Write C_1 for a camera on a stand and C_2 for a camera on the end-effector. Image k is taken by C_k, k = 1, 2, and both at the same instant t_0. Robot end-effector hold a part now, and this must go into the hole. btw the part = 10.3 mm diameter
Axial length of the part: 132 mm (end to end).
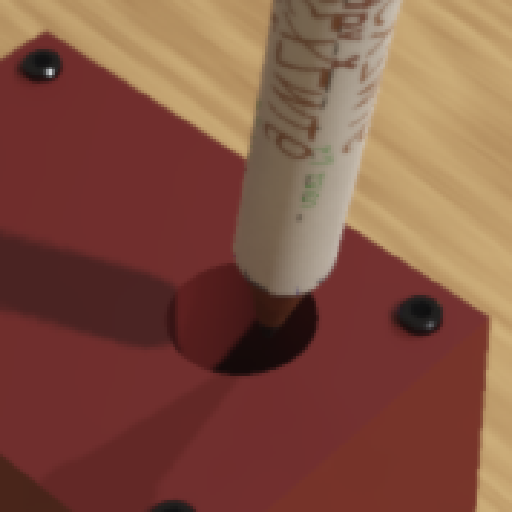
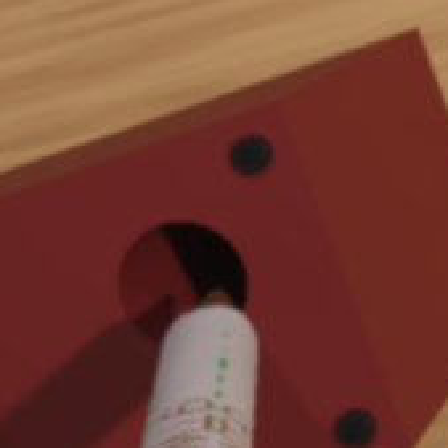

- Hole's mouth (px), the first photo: (242, 317)
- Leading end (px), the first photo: (267, 333)
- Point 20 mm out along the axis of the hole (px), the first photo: (237, 186)
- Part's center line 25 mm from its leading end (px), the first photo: (288, 228)
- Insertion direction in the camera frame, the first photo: [-0.01, 0.74, 0.67]
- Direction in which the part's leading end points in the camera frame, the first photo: [-0.12, 0.49, 0.86]
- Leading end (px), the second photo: (218, 289)
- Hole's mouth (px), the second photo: (183, 285)
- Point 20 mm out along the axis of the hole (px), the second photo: (112, 335)
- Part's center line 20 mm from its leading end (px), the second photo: (210, 346)
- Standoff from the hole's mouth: 3 mm
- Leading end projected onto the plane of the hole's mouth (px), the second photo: (226, 283)
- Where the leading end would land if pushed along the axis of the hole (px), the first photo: (267, 350)
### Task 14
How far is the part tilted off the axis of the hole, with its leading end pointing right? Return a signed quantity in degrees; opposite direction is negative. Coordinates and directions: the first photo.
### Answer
-5
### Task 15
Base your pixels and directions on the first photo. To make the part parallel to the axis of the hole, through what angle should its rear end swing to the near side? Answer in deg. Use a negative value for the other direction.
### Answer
-18
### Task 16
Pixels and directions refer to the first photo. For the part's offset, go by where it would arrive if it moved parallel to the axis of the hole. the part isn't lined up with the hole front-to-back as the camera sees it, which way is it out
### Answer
forward, toward the camera
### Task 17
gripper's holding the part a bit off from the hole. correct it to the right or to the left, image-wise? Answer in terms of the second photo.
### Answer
to the left
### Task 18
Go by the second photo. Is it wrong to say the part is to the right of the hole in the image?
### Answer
No
